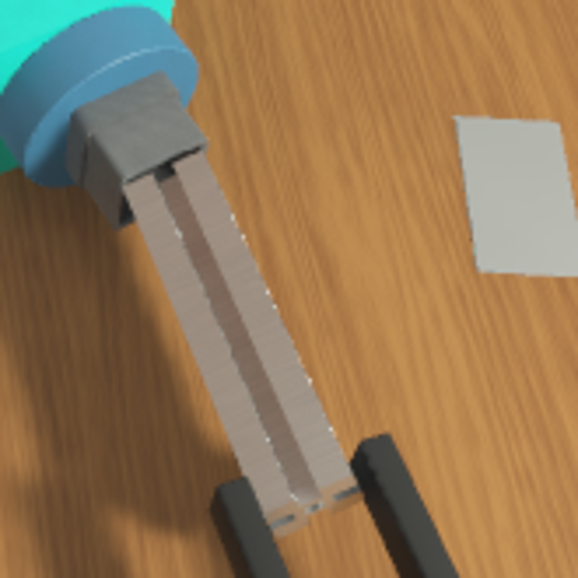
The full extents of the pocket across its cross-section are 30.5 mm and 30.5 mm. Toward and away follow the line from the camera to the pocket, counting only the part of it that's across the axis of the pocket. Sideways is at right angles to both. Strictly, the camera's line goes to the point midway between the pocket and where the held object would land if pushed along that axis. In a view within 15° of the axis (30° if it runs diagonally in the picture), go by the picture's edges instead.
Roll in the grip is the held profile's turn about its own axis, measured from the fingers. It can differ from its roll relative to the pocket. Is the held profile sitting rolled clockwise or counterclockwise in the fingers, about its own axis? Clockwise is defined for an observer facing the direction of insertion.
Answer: counterclockwise

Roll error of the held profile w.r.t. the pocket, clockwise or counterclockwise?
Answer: counterclockwise

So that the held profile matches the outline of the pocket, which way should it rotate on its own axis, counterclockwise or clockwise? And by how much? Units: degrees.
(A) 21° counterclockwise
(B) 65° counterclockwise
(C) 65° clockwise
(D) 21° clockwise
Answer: D

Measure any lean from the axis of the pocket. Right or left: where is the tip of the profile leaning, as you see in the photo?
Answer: right

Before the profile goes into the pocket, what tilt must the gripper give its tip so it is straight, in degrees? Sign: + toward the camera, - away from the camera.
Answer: +5°

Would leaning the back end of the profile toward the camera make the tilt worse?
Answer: Yes

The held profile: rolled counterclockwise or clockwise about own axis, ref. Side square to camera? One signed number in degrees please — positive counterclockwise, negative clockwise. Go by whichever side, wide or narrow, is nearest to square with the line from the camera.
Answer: 2

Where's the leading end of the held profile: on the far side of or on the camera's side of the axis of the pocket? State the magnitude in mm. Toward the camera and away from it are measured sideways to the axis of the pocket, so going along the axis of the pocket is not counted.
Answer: Hard to tell from this view: probably between 7.0 mm to the camera's side and 6.0 mm to the far side. I'd look again from closer, or from another side.

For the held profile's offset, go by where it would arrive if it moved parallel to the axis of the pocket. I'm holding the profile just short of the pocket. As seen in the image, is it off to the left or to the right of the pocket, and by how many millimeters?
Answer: To the right, 3.1 mm

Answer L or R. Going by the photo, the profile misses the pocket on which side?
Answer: R
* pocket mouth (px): [160, 186]
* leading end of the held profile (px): [172, 186]
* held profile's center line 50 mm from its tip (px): [227, 310]
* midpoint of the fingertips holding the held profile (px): [298, 470]
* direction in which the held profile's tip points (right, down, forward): [-0.31, -0.75, 0.58]
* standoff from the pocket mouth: 4.0 mm
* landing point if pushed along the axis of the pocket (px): [165, 177]
